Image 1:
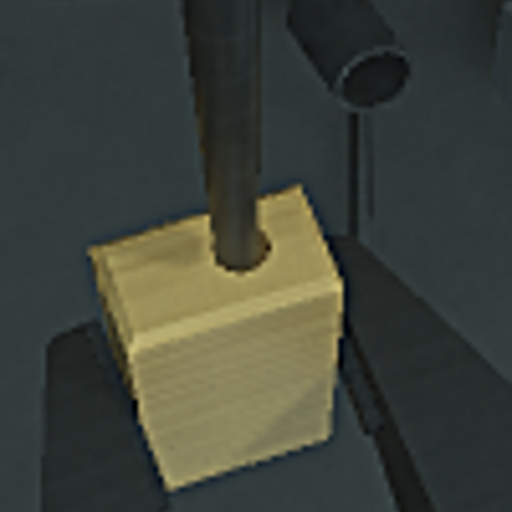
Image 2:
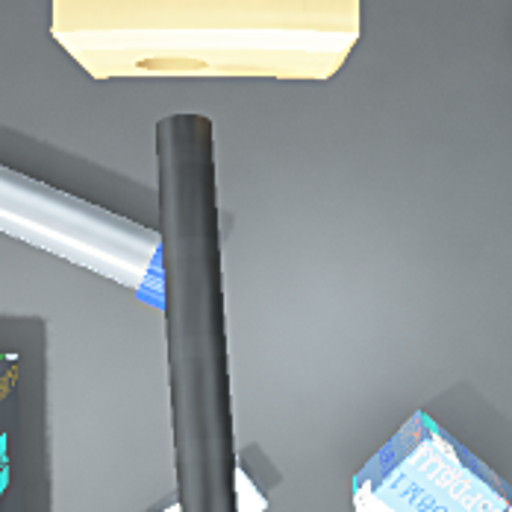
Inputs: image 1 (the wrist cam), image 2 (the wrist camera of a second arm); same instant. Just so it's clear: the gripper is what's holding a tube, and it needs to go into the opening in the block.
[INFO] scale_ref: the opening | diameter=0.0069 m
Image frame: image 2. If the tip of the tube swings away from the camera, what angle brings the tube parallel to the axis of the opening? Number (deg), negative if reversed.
-16
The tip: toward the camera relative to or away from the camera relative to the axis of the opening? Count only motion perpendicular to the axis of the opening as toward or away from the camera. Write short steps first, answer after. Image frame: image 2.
Image 2: tip at (183, 125), opening at (171, 64)
Image 1: tip at (236, 246), opening at (240, 247)
Let g be the gap along the axis, d the offset away from image 2's camera, and s the offset to the right in image 2
s ≈ 1.2 mm
In image 2 it looks 5.7 mm out along the axis: 0.98 g + 0.21 d = 5.7
In image 1 it looks 0.2 mm out along the axis: 0.5 g + 0.85 d - 0.19 s = 0.2
Solving: g = 6.5 mm, d = -3.3 mm
Answer: Toward
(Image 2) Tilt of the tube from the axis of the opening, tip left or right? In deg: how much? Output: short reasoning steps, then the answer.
Tip at (183, 125)
30 mm back along its center line: (204, 452)
If it were straight, that would be at (180, 444)
The difference has a component of 22.1 px right
At about 11.1 px/mm, that's 22.1 / 11.1 = 2.0 mm
Its rear end leans asin(2.0 / 30) = 4° that way, so its tip points left
Answer: Left, 4 deg
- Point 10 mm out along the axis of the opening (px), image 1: (239, 204)
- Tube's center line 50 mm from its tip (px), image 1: (228, 111)
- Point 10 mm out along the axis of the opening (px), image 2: (169, 165)
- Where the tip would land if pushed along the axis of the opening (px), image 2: (185, 57)
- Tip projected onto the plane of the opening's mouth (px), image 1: (237, 273)
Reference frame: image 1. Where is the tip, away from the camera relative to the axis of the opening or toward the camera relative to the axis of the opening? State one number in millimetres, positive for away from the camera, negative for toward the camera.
-3.5
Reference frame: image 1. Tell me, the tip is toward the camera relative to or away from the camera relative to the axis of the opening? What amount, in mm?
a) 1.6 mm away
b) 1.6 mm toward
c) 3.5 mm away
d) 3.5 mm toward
d
